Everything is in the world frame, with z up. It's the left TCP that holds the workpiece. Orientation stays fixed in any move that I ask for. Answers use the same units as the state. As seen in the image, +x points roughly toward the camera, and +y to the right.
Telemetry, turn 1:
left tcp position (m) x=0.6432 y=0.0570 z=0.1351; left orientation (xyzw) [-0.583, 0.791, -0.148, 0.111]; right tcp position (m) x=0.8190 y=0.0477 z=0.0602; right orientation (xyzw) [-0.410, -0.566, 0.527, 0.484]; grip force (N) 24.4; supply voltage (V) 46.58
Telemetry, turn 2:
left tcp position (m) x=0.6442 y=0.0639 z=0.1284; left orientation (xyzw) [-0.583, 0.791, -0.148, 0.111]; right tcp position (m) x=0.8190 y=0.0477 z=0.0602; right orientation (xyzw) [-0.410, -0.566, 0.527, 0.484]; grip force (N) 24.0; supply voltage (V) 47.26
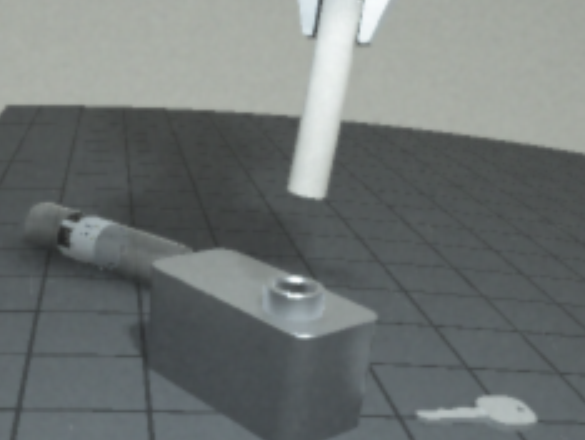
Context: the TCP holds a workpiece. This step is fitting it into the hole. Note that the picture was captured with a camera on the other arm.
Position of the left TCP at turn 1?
x=0.6432 y=0.0570 z=0.1351
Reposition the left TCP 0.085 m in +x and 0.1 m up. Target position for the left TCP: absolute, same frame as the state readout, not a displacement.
x=0.7292 y=0.0639 z=0.2284
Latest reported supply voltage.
47.26 V
